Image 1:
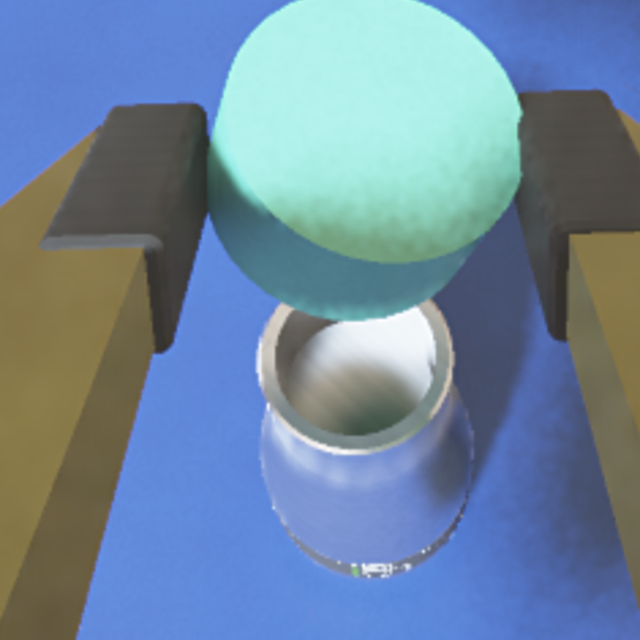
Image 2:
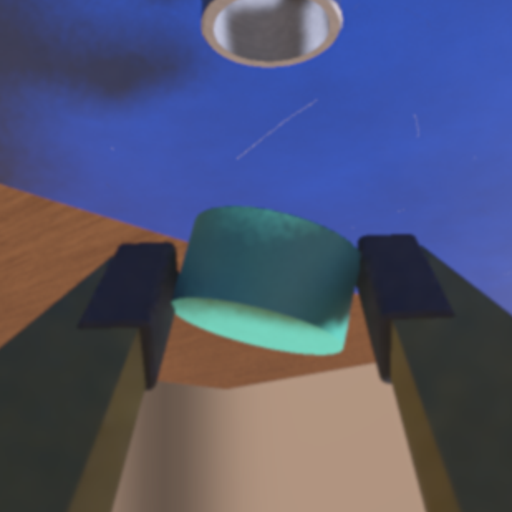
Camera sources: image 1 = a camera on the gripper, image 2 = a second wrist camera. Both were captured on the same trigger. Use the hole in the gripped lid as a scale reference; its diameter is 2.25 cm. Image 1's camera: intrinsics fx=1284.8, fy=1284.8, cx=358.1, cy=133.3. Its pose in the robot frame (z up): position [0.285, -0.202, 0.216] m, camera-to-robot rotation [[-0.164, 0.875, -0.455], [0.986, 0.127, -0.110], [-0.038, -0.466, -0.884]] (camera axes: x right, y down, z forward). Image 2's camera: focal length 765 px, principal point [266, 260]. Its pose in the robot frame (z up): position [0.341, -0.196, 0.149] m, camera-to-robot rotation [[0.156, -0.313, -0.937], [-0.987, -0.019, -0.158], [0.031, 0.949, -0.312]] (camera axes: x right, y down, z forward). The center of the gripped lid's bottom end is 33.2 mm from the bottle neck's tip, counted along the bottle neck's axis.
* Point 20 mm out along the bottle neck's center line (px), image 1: [346, 291]

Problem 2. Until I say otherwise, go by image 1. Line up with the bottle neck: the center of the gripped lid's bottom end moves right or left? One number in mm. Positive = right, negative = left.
-0.8

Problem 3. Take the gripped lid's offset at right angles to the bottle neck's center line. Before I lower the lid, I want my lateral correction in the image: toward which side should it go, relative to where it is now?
The left.
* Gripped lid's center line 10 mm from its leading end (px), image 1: [368, 138]
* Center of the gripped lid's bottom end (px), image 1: [342, 189]
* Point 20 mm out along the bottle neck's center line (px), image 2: [276, 145]
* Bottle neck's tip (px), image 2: [271, 29]
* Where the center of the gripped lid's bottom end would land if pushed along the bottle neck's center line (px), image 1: [357, 315]
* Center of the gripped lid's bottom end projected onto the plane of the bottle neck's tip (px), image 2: [270, 47]
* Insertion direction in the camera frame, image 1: [0.04, 0.47, 0.88]
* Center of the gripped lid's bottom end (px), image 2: [277, 241]
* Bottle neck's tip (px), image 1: [354, 355]

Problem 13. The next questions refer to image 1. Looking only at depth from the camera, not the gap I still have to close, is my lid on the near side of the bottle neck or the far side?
It's on the far side.

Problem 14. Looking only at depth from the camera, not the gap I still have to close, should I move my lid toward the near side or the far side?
Toward the near side.
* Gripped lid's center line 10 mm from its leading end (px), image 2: [261, 305]
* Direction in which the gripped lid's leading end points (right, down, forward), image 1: [-0.23, 0.46, 0.86]

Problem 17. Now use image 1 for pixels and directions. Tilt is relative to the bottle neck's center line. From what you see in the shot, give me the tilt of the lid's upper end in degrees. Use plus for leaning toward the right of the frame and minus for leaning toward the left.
15.3°

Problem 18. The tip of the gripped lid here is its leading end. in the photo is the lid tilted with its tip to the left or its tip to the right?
left

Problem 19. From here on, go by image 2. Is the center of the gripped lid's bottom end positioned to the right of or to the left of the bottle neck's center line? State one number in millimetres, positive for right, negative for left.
-0.3
